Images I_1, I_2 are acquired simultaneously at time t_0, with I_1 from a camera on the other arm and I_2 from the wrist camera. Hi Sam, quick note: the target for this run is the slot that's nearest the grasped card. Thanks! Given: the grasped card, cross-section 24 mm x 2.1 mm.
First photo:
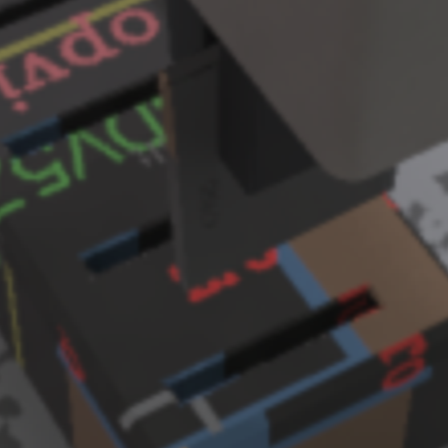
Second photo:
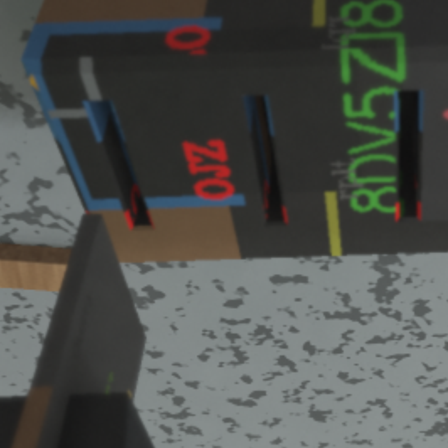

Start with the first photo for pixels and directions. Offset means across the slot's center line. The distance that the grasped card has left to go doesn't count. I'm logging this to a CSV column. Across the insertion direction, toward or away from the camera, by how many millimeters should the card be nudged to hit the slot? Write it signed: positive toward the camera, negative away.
2.6
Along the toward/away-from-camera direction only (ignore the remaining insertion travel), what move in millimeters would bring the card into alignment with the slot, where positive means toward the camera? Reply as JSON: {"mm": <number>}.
{"mm": 2.6}
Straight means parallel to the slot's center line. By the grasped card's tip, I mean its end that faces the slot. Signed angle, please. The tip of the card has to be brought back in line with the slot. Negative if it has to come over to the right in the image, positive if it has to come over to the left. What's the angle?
2°
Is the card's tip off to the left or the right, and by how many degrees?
The right, 2°
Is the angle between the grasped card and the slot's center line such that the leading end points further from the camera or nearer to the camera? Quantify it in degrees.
2 degrees further
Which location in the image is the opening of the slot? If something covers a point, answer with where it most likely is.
[275, 343]
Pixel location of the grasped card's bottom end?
[287, 233]
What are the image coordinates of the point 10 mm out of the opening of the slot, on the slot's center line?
[278, 287]
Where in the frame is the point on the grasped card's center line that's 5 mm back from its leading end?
[287, 203]
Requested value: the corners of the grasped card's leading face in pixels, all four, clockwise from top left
[176, 278], [383, 174], [395, 189], [187, 294]
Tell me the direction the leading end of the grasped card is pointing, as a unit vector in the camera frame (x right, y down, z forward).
[0.06, 0.58, 0.81]
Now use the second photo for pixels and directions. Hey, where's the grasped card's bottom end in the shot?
[117, 279]
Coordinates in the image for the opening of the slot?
[121, 170]
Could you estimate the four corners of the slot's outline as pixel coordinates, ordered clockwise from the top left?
[86, 103], [108, 102], [151, 228], [132, 228]
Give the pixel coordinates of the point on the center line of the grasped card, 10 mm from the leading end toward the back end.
[99, 352]
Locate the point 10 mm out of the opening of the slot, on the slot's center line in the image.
[107, 231]
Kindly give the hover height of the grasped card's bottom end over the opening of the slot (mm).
15.7
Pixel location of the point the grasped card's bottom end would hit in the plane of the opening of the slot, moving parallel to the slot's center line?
[138, 179]
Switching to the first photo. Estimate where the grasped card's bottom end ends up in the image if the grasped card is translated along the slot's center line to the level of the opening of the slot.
[282, 323]
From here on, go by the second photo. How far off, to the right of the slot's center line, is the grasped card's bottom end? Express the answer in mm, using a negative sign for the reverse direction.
2.4
